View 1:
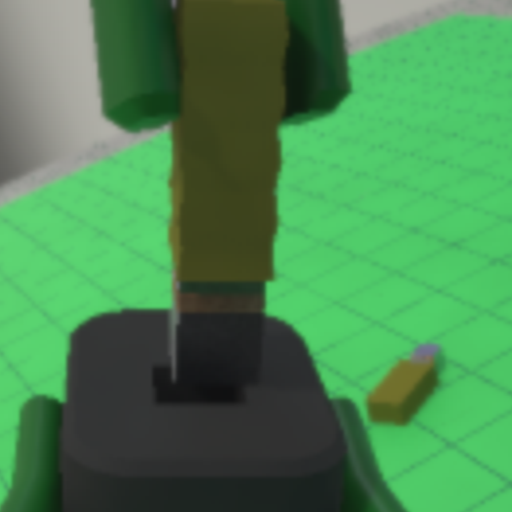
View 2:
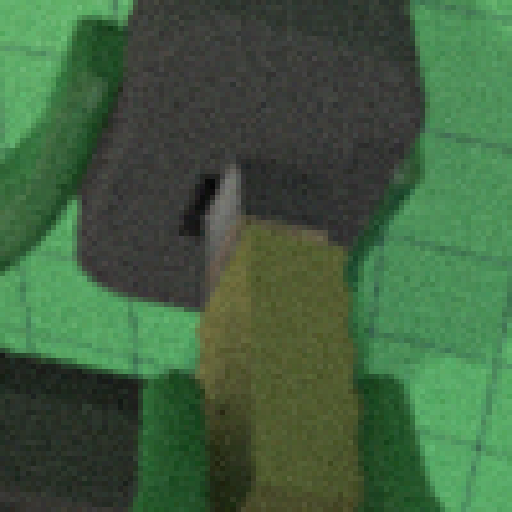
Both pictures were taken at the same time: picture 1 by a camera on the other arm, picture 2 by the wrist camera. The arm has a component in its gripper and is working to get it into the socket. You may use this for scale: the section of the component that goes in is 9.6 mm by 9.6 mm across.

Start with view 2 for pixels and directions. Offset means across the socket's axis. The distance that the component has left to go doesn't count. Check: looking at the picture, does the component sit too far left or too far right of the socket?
Too far right
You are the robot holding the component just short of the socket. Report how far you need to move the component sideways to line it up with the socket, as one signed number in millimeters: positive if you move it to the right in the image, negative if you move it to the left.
-3 mm
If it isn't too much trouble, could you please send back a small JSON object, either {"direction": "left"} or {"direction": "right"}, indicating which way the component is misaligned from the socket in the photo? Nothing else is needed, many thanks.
{"direction": "right"}
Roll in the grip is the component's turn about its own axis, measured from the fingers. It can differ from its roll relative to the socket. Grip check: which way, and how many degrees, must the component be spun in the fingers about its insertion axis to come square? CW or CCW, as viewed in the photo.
CCW 16.2°
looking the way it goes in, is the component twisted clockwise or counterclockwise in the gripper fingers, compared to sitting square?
clockwise
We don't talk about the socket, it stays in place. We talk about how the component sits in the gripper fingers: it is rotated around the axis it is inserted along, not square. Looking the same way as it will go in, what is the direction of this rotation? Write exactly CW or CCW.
CW
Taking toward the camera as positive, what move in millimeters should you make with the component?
-3 mm
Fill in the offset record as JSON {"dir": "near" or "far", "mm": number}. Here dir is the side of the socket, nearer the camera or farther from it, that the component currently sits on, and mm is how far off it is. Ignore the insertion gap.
{"dir": "near", "mm": 3}
